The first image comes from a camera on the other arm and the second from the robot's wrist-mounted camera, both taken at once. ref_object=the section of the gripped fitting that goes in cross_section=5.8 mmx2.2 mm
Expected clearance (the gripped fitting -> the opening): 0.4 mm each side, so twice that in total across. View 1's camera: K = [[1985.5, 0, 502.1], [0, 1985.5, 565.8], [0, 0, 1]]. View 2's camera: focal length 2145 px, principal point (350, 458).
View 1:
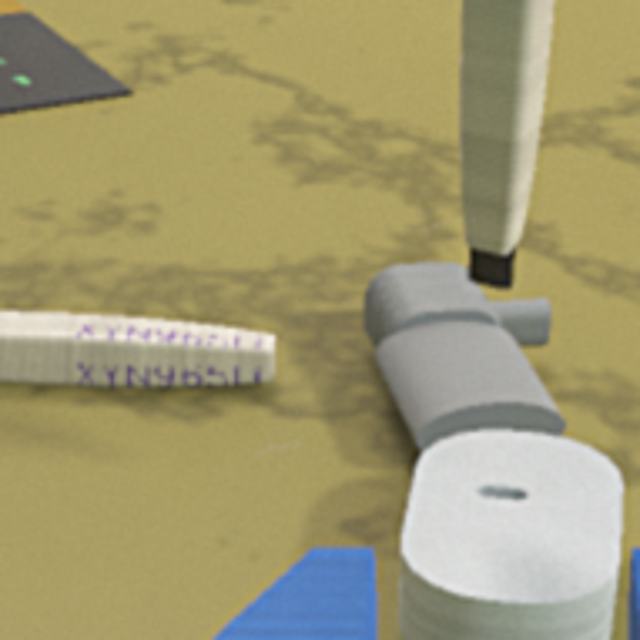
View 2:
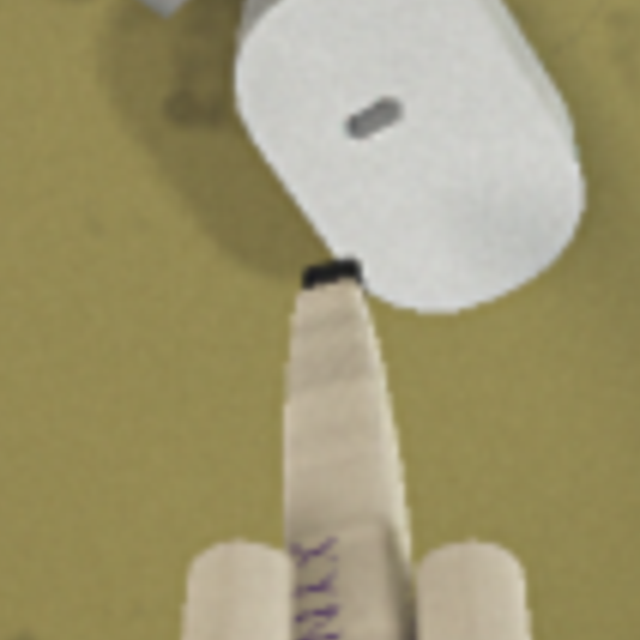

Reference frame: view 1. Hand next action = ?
Swing the gripped fitting's tail end 5 degrees away from the camera, pivoting on its leading end. Roll it 16 degrees counterclockwise, as seen from its tail end. Shift the gripped fitting 3.5 mm right and 1.9 mm towards the camera. Then slide it straight in.
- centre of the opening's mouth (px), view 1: (502, 491)
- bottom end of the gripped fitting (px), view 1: (490, 282)
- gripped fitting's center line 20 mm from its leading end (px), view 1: (499, 133)
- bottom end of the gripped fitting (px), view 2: (331, 270)
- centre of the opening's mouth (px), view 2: (372, 121)
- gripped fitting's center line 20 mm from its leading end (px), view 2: (340, 409)
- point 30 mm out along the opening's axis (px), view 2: (375, 275)
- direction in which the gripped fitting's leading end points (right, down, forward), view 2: [-0.04, -0.66, 0.75]
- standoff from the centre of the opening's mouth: 28.6 mm
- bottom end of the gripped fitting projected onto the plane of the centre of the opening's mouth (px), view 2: (333, 124)
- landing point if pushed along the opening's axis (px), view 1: (475, 482)
